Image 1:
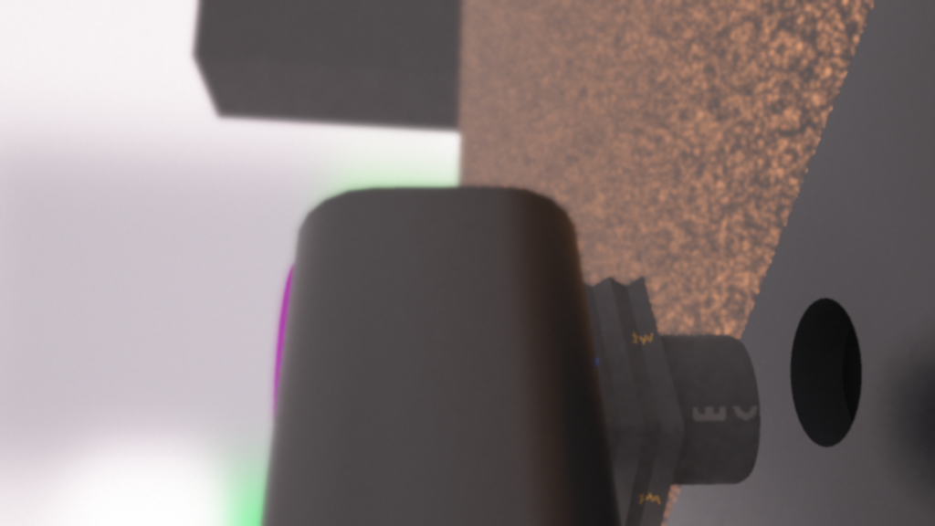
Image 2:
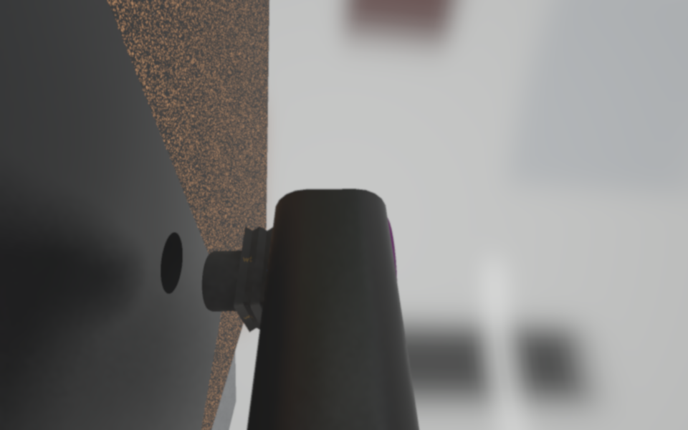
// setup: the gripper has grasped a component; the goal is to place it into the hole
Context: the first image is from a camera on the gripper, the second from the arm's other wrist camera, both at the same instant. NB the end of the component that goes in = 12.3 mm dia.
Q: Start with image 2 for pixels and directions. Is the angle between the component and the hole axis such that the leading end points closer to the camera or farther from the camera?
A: Farther
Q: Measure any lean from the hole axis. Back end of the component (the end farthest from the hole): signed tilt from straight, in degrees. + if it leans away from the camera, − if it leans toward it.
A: -4.3°
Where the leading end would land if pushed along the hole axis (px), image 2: (166, 279)
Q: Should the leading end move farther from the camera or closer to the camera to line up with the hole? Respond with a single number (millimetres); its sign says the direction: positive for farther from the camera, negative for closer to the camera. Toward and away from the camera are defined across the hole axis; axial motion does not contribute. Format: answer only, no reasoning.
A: +2.2
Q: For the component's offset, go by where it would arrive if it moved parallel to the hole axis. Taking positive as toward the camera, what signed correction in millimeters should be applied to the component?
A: -2.2 mm
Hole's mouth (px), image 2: (172, 262)
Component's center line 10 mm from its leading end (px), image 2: (261, 280)
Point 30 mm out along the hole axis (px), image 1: (479, 358)
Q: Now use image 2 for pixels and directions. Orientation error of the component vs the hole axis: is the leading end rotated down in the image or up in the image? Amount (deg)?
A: Down, 2.9 degrees
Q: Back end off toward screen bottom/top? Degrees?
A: Toward screen top, 2.9°
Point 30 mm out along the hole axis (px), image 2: (316, 267)
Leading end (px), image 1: (736, 408)
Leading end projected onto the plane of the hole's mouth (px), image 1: (837, 411)
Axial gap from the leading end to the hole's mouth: 8.8 mm
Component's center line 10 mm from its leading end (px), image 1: (615, 410)
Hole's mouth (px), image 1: (823, 371)
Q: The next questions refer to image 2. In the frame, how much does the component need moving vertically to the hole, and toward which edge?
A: 3.4 mm, toward the top edge
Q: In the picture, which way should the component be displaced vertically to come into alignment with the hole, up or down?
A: Up
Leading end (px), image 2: (211, 280)
